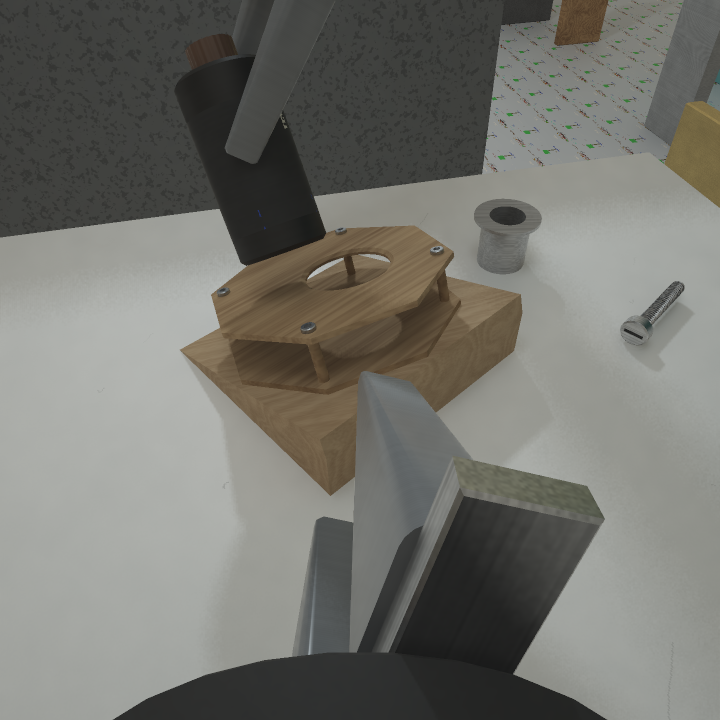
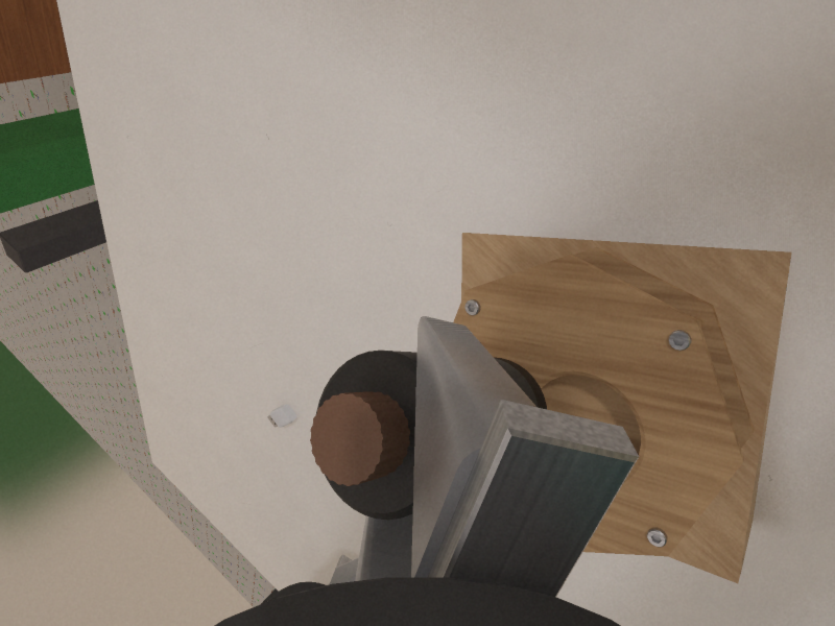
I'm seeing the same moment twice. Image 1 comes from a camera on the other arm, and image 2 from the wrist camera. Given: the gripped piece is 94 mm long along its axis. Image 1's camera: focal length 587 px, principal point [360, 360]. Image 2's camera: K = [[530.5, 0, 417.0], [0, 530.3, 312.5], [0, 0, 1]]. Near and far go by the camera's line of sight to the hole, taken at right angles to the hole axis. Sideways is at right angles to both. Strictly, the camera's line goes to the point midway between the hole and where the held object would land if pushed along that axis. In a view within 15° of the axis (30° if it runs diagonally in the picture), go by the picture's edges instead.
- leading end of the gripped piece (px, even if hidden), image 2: [494, 412]
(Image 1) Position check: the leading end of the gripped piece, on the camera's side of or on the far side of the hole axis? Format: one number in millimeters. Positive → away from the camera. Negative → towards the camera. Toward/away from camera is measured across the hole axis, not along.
-8.0
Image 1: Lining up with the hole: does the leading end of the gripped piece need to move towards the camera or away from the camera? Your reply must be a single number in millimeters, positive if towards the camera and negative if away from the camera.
-8.0
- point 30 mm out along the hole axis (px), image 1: [332, 210]
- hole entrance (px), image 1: [347, 267]
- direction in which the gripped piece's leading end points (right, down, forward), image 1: [0.33, 0.92, 0.23]
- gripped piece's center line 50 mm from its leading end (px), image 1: [246, 146]
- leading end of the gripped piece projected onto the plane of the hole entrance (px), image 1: [296, 288]
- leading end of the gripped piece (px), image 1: [285, 251]
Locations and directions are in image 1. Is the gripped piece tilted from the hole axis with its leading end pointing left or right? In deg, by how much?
right, 4 degrees
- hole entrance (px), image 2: [580, 430]
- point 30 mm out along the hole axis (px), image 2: [547, 462]
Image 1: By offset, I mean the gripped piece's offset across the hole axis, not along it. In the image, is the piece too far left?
Yes
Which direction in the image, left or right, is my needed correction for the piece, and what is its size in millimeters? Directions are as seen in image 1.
Right, 26.9 mm
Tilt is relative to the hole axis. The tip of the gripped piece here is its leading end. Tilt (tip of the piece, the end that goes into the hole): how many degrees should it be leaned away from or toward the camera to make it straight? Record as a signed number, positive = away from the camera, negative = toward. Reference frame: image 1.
18°
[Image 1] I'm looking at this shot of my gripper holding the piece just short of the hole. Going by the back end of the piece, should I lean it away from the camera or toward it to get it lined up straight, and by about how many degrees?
Toward the camera, 18°
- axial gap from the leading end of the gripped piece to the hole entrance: 19.4 mm
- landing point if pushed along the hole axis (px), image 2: [518, 396]
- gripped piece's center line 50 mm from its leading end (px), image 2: [433, 423]
